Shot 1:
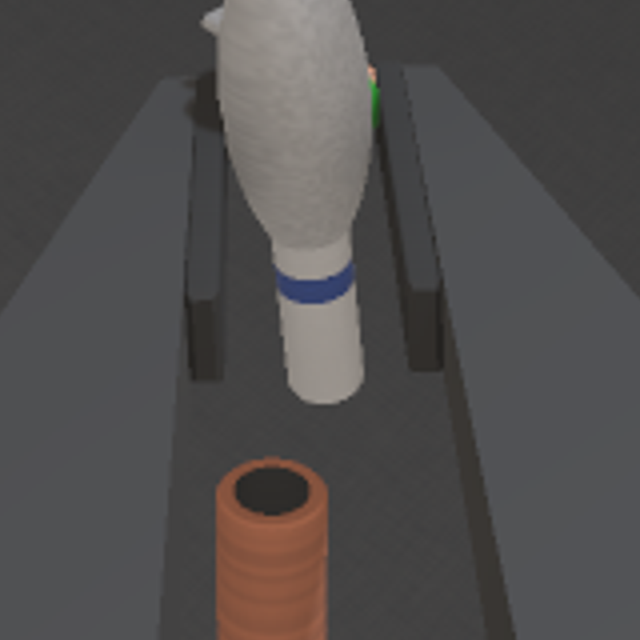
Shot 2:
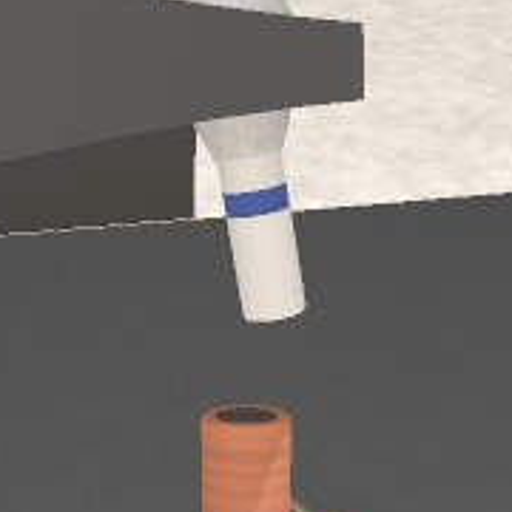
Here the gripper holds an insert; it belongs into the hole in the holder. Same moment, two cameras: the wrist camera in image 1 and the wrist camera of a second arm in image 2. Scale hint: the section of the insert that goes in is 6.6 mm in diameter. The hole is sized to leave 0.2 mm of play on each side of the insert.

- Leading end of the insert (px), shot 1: [326, 378]
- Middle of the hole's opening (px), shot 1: [272, 490]
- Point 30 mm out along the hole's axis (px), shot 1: [273, 190]
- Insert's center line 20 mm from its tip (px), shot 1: [305, 191]
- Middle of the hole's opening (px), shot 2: [246, 415]
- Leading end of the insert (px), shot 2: [275, 313]
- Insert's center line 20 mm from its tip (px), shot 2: [243, 122]
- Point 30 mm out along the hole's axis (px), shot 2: [246, 139]
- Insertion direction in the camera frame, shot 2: [0.00, 0.96, 0.29]
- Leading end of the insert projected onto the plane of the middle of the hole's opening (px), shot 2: [274, 424]
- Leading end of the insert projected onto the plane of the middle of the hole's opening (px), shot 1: [324, 497]
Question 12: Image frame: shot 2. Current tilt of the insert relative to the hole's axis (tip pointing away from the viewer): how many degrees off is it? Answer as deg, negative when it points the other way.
+3
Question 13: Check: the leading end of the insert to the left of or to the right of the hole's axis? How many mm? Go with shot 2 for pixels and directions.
Right, 3.1 mm
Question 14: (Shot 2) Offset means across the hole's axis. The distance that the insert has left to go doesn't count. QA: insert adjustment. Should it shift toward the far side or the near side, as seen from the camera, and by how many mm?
Far side, 3.7 mm
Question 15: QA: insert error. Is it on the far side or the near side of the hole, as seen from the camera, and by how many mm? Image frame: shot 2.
Near side, 3.7 mm
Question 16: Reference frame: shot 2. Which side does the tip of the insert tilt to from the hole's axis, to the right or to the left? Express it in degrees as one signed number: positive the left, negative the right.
-10
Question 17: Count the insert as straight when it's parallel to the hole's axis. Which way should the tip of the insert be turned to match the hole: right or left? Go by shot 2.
Left
